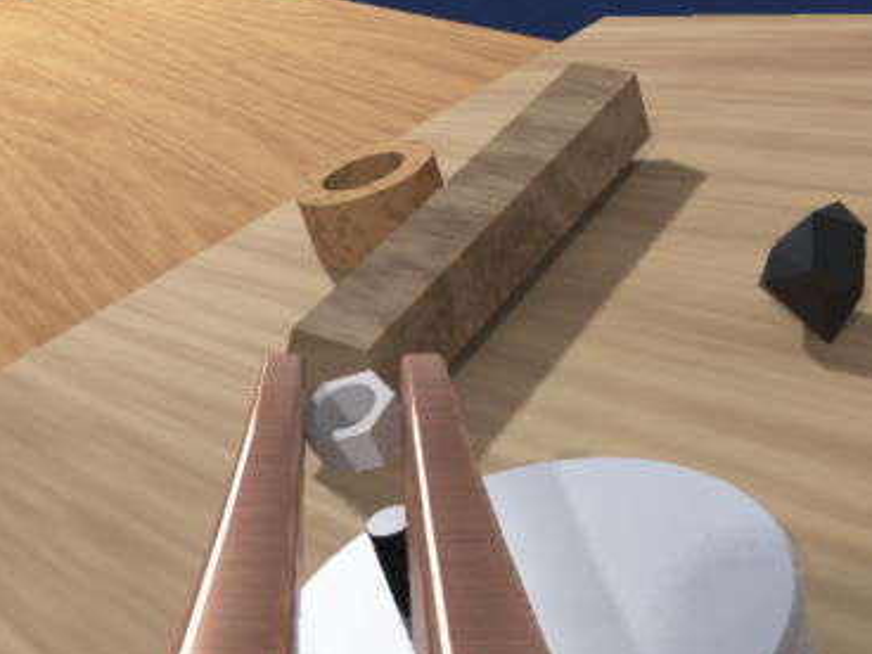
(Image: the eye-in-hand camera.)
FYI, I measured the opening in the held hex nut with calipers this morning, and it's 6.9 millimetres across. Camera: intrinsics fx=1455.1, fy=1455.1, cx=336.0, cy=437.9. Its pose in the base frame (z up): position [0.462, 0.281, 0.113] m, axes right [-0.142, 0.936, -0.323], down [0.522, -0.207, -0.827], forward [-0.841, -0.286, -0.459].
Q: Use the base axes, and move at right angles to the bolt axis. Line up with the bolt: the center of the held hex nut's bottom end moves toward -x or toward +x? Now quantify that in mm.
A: 0.0 mm
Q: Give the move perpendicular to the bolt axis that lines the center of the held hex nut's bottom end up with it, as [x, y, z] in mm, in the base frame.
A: [0.0, -0.3, 0.0]
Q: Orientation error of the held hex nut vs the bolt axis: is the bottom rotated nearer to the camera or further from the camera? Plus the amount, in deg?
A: 11° further
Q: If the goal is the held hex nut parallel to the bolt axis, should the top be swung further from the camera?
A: Yes
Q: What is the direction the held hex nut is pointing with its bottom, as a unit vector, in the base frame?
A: [-0.21, 0.02, -0.98]
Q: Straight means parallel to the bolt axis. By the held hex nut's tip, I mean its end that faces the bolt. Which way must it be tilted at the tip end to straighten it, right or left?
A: left
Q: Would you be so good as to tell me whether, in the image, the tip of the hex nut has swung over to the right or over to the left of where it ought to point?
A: It has swung 5° over to the right.
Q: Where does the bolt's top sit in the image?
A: [389, 520]
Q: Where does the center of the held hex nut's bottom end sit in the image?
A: [362, 440]
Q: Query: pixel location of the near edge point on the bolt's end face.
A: [394, 533]
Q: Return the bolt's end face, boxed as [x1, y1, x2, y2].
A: [365, 504, 414, 536]
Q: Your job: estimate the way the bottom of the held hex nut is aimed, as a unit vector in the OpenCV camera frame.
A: [0.37, 0.69, 0.62]
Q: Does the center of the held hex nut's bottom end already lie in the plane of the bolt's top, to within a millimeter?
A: No
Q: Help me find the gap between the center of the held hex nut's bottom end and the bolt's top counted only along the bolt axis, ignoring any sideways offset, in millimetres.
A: 10.5
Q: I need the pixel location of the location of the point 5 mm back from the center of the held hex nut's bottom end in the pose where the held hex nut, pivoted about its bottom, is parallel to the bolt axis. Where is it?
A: [346, 401]
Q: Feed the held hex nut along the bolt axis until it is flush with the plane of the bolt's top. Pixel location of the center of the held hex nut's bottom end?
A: [392, 519]
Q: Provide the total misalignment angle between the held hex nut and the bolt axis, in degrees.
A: 12
